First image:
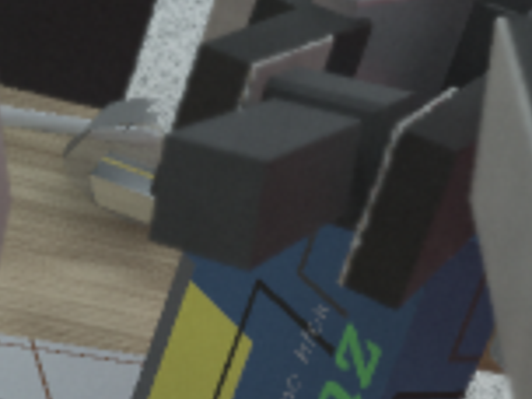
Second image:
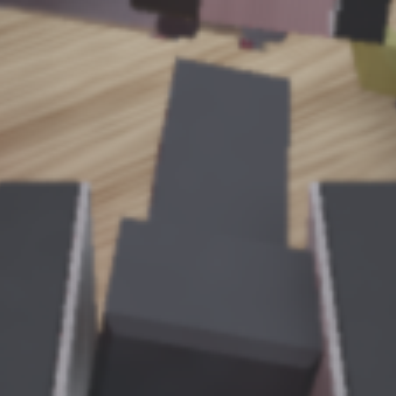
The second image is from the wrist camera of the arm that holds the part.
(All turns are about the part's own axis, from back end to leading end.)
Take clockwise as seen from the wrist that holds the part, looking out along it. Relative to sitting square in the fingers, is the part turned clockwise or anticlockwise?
Clockwise
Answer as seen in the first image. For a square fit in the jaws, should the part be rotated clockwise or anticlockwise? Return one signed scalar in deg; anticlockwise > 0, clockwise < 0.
-10
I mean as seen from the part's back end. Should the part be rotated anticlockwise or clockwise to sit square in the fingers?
Anticlockwise
